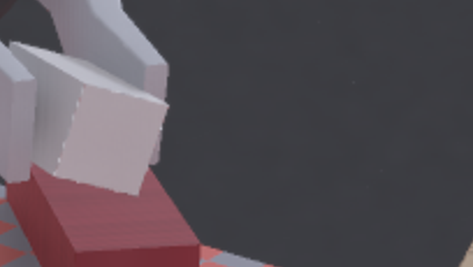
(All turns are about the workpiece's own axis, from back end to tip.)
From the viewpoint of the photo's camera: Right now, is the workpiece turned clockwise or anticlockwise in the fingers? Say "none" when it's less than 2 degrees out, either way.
clockwise
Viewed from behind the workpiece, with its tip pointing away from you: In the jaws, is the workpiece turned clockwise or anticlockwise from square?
anticlockwise
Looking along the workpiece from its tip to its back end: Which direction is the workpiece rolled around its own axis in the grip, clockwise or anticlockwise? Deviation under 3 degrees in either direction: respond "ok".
clockwise
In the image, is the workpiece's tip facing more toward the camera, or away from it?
toward
